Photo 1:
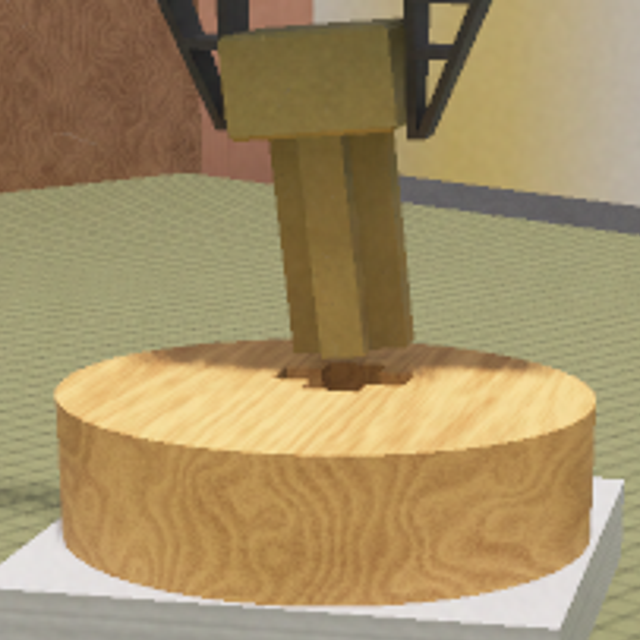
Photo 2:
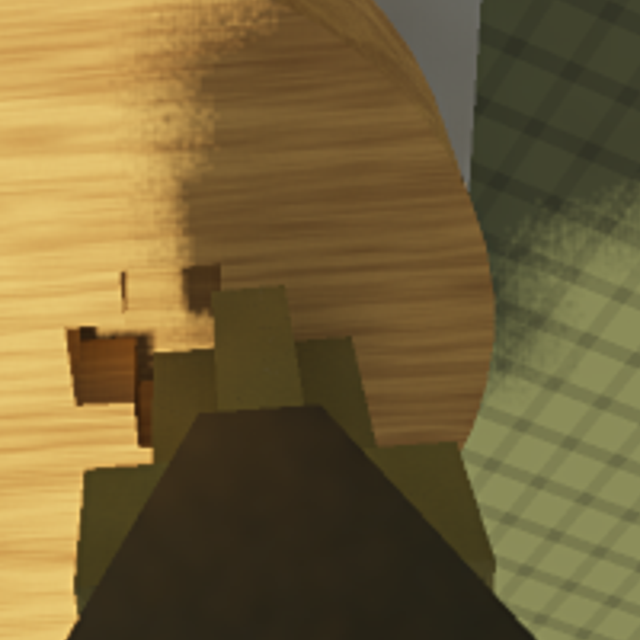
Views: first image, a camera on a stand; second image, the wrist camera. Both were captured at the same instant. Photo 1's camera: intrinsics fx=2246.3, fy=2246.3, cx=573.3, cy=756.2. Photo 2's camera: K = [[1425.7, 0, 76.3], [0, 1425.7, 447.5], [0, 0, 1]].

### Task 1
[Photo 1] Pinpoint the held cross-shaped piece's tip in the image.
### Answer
(354, 346)
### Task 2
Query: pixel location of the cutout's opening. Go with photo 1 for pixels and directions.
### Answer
(344, 376)
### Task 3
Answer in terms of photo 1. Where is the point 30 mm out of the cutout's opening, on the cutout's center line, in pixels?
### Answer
(343, 234)
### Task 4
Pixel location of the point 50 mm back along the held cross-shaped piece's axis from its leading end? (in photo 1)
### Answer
(329, 110)
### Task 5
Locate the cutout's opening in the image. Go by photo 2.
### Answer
(177, 360)
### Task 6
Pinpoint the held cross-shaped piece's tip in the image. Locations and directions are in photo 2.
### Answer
(253, 376)
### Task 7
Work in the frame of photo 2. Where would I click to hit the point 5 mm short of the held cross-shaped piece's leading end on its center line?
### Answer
(255, 395)
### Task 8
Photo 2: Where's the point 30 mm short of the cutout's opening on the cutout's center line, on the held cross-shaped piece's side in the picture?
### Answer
(179, 507)
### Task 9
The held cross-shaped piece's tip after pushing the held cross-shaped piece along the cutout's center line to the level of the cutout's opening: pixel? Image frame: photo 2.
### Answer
(252, 356)
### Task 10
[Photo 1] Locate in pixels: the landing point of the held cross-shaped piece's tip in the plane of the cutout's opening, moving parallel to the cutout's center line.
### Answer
(354, 367)
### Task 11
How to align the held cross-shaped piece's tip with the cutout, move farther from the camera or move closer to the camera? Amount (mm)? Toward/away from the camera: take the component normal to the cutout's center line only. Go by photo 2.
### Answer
farther, 0.1 mm
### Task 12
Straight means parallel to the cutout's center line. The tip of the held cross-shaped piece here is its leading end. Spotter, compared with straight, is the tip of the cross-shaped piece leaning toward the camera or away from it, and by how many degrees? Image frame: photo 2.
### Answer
Away from the camera, 6°
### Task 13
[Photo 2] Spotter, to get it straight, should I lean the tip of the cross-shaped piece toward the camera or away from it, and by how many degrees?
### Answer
Toward the camera, 6°
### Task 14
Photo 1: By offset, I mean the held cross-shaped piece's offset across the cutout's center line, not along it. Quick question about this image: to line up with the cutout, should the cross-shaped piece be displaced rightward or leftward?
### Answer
It should be displaced leftward.
